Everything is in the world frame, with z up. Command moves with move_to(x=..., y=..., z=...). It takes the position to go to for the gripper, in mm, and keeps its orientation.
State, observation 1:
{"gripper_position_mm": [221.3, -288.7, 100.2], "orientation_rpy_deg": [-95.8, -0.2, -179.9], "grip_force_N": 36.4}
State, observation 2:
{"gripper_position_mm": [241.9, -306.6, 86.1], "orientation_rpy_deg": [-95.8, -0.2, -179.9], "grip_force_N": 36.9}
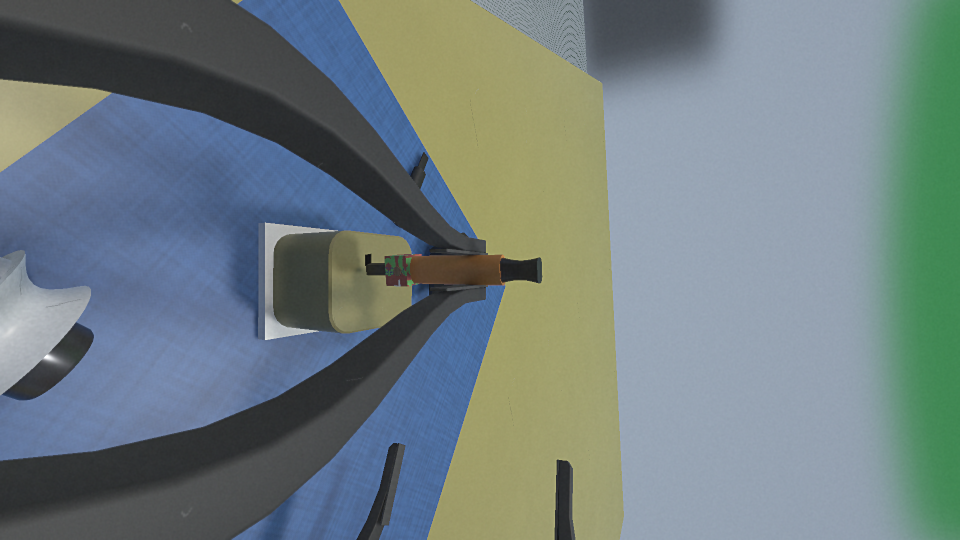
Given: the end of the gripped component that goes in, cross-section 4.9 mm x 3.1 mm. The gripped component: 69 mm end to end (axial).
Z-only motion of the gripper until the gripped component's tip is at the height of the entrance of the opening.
move_to(x=241.9, y=-306.6, z=82.1)

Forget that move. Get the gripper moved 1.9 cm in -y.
move_to(x=241.9, y=-325.6, z=86.1)
